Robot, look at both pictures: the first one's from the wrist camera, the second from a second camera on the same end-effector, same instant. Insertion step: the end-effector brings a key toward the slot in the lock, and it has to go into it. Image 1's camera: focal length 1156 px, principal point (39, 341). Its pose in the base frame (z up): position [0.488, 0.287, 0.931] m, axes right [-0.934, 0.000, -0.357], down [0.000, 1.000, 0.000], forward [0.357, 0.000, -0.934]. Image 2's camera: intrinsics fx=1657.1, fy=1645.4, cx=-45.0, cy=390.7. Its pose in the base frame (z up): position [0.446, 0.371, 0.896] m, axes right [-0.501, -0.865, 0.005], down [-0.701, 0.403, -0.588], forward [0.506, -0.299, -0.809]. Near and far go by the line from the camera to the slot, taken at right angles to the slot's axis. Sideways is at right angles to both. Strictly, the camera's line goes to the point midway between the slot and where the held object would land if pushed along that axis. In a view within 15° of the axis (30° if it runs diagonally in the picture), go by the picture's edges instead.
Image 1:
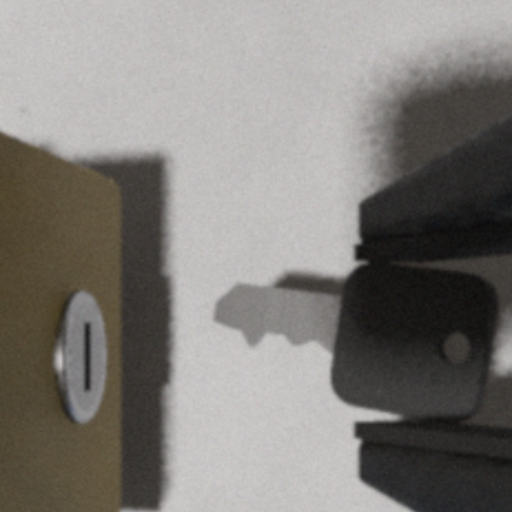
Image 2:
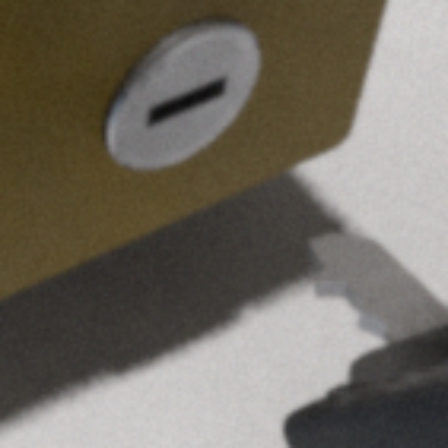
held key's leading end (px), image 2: (320, 245)
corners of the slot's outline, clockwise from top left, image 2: (148, 107), (227, 74), (223, 95), (145, 128)
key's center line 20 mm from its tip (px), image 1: (352, 332)
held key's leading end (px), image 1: (217, 311)

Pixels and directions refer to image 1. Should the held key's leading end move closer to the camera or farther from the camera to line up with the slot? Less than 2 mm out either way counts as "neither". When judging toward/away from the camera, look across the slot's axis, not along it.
closer

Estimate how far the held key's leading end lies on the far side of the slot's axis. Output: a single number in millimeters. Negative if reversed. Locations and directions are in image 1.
9.5
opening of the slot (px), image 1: (86, 357)

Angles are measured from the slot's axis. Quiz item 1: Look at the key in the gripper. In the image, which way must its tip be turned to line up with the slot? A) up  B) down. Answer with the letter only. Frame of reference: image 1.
B

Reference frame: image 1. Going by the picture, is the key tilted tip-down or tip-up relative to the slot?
tip-up
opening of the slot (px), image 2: (186, 101)

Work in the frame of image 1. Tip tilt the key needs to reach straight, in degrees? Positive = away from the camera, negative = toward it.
-15°
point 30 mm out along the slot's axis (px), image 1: (305, 358)
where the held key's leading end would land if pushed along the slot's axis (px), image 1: (107, 312)
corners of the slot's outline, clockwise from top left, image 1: (83, 322), (90, 322), (90, 391), (83, 392)

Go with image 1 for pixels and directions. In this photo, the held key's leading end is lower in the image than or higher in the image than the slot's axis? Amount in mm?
6.4 mm higher
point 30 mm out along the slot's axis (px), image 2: (373, 300)
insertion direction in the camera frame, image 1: [-0.93, 0.00, 0.36]
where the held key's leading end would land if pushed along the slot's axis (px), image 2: (226, 144)
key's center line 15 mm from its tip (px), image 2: (401, 325)

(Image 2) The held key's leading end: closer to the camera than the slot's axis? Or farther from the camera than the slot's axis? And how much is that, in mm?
11.5 mm farther
